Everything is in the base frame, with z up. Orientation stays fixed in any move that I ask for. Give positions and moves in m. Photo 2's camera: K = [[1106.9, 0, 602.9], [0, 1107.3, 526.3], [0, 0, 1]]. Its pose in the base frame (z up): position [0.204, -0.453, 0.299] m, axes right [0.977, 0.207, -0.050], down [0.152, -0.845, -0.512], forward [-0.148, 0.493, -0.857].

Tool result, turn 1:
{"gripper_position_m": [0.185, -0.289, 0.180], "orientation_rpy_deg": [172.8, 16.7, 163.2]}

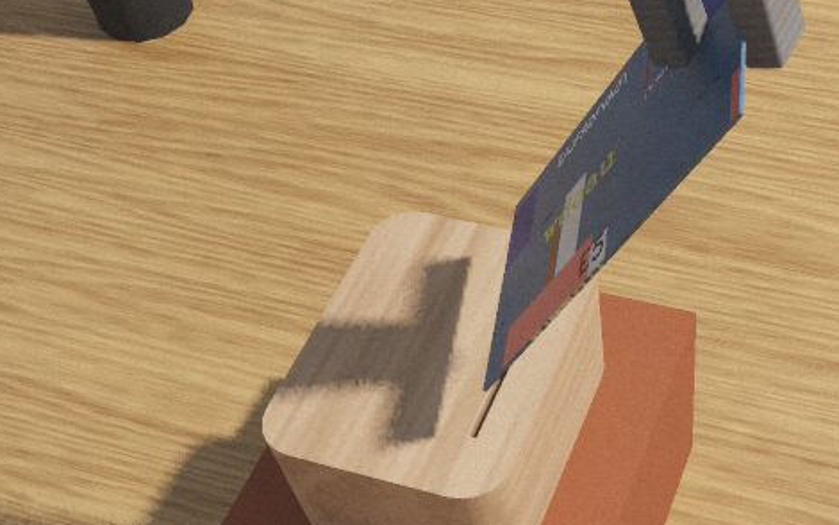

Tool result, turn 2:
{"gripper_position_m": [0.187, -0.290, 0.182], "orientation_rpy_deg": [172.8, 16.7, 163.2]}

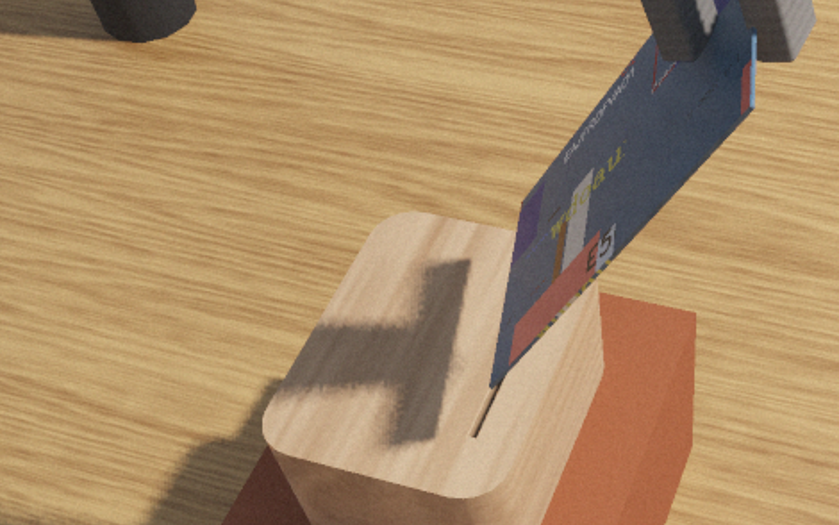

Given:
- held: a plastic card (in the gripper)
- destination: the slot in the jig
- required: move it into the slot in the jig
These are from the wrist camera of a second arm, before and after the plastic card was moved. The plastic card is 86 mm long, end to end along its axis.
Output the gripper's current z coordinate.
0.182
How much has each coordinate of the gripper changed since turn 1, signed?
[0.002, -0.001, 0.002]
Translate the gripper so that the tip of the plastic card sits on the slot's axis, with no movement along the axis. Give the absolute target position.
[0.187, -0.290, 0.182]
